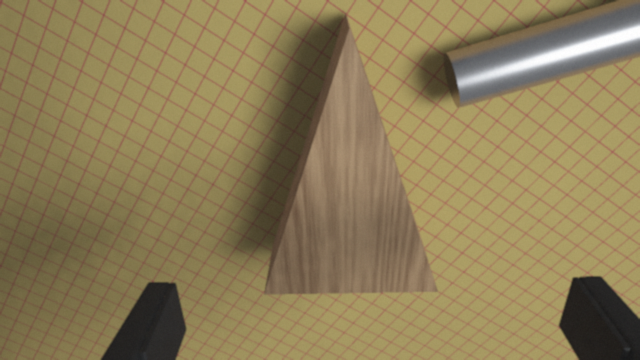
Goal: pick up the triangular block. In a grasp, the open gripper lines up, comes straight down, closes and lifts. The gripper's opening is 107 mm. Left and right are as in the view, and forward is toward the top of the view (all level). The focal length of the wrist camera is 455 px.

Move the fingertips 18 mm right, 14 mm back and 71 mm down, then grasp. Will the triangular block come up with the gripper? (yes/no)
yes

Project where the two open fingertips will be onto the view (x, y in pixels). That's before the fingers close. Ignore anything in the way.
(274, 213) and (523, 209)

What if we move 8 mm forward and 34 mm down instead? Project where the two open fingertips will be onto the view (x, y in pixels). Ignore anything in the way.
(207, 217) and (523, 212)

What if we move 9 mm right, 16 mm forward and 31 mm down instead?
(227, 201) and (559, 195)

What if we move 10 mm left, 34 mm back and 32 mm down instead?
(192, 313) and (475, 310)

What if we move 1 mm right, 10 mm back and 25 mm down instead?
(208, 277) and (524, 272)

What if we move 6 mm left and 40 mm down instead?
(197, 227) and (496, 222)

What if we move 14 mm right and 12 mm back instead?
(234, 336) and (602, 333)

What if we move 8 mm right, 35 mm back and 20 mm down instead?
(233, 339) and (535, 336)

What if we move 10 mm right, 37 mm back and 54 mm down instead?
(252, 281) and (506, 278)
